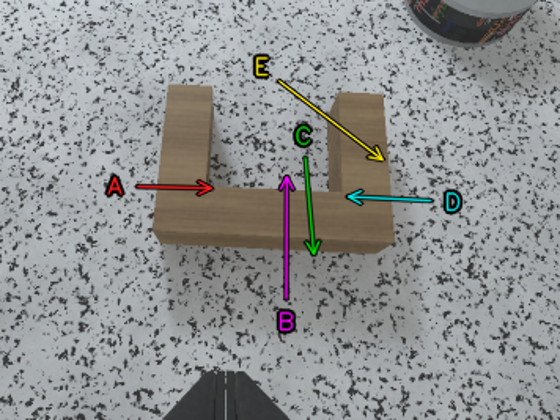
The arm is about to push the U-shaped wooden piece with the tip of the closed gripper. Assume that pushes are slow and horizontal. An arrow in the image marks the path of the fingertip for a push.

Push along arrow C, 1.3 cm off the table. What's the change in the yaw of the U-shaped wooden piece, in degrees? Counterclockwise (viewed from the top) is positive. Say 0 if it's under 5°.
-20
